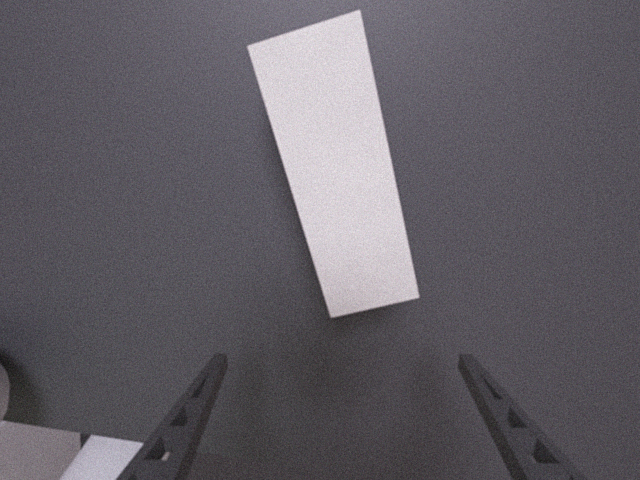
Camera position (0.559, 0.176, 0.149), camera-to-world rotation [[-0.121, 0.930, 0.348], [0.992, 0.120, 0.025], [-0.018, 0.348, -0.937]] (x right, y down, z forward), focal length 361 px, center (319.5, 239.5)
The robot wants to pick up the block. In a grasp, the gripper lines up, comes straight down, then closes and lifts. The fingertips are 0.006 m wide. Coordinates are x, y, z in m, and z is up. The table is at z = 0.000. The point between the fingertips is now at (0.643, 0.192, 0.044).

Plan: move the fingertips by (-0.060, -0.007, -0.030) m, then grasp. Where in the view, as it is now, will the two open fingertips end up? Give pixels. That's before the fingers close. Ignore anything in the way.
(235, 177) and (454, 175)

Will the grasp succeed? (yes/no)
yes

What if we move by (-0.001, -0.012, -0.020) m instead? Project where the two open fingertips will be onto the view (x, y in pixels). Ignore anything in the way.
(210, 323) and (412, 323)

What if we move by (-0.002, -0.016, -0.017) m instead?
(198, 324) and (405, 324)

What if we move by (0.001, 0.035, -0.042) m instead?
(324, 312) and (501, 312)

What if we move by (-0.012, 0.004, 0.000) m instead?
(241, 333) and (480, 333)

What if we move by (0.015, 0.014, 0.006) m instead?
(260, 410) and (492, 412)

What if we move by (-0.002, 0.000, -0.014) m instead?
(236, 332) and (447, 332)

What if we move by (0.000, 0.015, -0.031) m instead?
(280, 316) and (468, 316)
